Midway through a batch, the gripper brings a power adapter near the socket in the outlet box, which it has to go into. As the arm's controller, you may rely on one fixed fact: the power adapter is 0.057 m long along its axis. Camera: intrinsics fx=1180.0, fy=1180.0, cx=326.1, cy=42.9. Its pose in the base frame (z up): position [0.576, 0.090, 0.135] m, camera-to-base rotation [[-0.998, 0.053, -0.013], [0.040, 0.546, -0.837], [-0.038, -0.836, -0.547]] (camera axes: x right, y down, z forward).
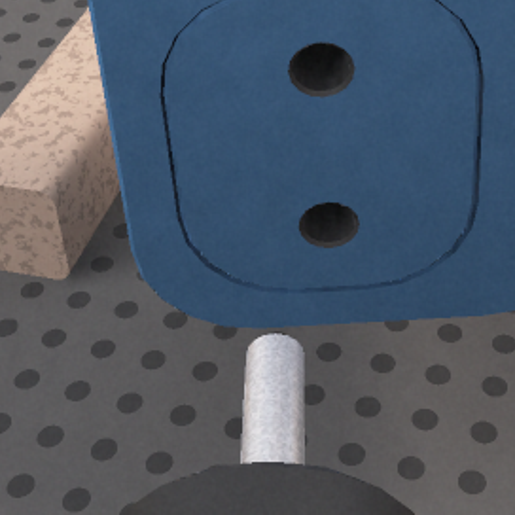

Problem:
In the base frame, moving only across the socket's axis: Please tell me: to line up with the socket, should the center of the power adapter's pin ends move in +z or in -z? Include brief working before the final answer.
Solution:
Move right ≈ 5.4 mm, along [-1.00, 0.00, -0.03]
Move away from the camera ≈ -7.4 mm, along [0.03, 0.00, -1.00]
z: 5.4 × -0.03 + -7.4 × -1.0 = 7.2 mm
Final answer: +z
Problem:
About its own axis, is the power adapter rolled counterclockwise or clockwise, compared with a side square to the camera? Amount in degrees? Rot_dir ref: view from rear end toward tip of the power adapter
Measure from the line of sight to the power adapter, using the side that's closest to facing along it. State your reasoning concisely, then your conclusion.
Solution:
Across its tip, its midline runs from (247, 435) to (299, 436)
Square to the camera, that would run from (247, 435) to (299, 436)
So it's rolled about 0°
Final answer: 0°
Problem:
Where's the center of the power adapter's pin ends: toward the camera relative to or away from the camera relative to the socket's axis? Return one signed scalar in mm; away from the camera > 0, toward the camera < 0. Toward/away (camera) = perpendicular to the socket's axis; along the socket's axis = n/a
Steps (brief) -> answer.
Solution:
Tip at (273, 436), socket at (325, 151)
Gap along the axis ≈ 27.2 mm
Pushed straight in, it lands at (272, 211)
Its miss has a component of 58.3 px away from the camera
Scale that way ≈ 7.89 px/mm
Offset = 58.3 / 7.89 = 7.4 mm
Final answer: 7.4
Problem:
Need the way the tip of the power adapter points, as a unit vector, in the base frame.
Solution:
[-0.02, -1.00, -0.05]
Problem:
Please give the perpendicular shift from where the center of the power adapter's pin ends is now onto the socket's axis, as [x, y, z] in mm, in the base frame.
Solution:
[-5.6, 0.0, 7.3]
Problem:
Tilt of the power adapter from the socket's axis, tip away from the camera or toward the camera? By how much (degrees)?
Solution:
away, 3°
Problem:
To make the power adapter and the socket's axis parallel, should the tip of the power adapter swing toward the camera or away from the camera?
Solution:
toward
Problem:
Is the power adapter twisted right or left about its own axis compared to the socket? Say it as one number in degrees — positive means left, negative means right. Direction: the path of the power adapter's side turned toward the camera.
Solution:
-5
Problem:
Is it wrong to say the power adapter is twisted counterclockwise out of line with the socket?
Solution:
Yes
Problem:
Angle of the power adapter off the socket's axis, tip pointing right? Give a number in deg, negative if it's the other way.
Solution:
1
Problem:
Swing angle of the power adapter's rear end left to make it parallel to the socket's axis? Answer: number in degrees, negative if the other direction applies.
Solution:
-1
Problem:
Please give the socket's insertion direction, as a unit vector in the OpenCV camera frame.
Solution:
[-0.04, -0.55, 0.84]
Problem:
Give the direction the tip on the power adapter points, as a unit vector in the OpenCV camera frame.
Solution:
[-0.02, -0.51, 0.86]
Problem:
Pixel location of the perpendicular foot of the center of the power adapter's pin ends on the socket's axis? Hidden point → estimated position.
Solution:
(339, 370)
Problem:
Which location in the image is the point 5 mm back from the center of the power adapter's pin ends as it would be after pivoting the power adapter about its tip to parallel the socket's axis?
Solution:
(273, 489)
